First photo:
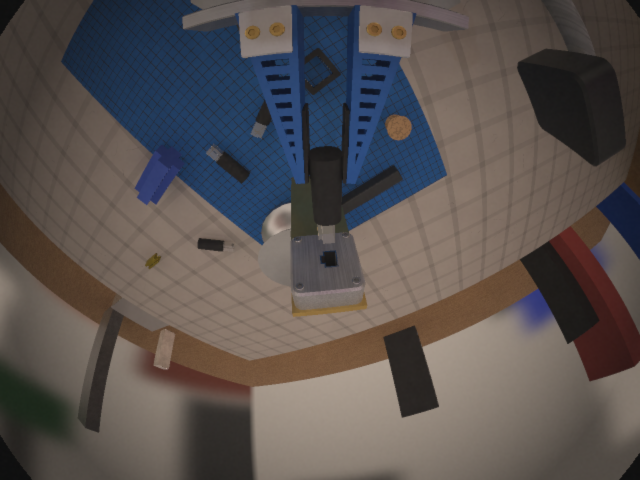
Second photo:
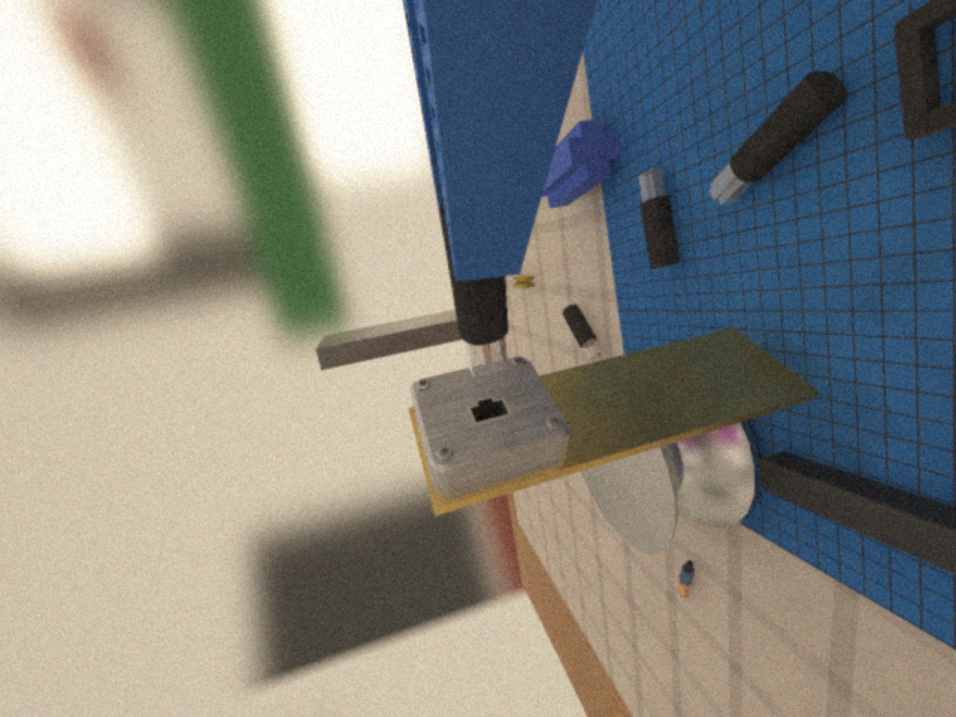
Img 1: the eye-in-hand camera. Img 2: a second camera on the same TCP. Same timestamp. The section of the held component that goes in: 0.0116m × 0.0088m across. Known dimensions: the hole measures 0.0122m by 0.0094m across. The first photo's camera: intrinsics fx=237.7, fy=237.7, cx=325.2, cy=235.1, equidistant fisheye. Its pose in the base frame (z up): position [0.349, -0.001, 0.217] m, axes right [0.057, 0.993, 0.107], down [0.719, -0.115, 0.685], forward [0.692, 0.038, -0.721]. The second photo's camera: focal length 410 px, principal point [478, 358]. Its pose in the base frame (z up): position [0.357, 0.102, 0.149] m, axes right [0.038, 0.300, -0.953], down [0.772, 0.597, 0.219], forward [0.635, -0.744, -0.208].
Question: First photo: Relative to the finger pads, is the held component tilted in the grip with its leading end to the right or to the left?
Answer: right
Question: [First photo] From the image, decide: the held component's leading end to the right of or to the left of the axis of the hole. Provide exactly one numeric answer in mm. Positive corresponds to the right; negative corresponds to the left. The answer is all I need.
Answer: -1.3
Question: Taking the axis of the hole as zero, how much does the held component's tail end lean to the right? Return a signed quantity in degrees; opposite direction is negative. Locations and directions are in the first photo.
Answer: -0.3
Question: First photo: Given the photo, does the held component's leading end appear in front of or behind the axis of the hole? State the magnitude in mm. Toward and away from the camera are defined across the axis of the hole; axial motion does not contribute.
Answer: in front, 0.2 mm
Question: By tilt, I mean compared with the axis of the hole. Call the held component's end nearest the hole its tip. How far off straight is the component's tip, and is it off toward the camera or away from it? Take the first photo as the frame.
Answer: 4.0°, away from the camera
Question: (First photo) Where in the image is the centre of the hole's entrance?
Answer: [330, 258]
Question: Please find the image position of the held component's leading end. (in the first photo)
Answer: [327, 236]
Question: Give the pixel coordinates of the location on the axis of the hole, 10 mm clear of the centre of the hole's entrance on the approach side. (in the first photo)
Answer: [330, 247]
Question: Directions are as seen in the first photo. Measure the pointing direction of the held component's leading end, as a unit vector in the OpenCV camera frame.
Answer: [0.03, 0.67, 0.74]
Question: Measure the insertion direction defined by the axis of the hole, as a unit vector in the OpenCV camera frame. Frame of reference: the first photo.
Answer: [0.02, 0.72, 0.69]
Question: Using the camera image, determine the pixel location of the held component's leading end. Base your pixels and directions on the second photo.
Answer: [487, 366]
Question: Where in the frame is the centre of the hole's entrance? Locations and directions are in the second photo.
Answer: [489, 411]
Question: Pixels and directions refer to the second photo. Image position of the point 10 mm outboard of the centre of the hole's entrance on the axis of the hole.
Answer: [489, 391]
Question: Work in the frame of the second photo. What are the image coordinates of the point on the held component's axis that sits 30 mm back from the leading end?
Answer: [478, 287]
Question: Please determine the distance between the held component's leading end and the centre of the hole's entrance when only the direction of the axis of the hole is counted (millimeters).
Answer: 20.2 mm
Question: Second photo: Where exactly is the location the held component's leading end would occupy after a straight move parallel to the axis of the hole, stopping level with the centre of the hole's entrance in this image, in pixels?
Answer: [488, 408]
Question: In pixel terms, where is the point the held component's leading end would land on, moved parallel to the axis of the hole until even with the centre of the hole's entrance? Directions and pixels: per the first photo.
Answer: [328, 259]
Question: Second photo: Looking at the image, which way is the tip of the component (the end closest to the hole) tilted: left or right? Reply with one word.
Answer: right
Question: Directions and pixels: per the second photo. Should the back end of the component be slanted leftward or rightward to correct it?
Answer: It should be slanted rightward.
